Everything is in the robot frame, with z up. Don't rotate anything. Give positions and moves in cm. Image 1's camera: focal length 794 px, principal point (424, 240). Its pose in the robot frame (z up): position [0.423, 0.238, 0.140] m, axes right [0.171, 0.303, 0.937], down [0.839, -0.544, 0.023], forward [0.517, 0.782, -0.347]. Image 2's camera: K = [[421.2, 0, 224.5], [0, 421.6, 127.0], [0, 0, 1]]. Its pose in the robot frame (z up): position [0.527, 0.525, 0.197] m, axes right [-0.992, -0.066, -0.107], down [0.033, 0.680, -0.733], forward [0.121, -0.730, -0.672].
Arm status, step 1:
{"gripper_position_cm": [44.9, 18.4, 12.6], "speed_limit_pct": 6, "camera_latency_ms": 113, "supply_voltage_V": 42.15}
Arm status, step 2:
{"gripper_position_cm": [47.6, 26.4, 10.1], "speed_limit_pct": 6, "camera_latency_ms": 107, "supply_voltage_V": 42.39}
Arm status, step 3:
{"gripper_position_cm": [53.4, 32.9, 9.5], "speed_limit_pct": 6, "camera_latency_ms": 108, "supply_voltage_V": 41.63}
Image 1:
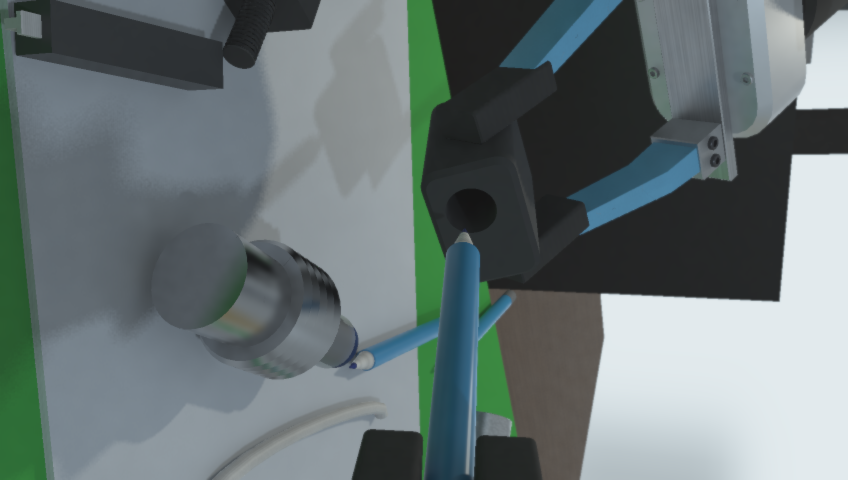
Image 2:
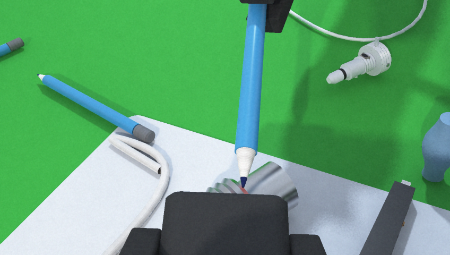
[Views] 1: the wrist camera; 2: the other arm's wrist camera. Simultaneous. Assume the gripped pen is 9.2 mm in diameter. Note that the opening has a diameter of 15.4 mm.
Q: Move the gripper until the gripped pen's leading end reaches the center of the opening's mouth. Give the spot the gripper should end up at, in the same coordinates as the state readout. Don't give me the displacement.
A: [53.4, 33.9, 9.4]

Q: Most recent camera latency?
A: 108 ms

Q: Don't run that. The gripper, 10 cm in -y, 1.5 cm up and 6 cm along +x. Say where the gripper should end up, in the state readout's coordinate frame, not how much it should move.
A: [59.4, 22.9, 11.0]
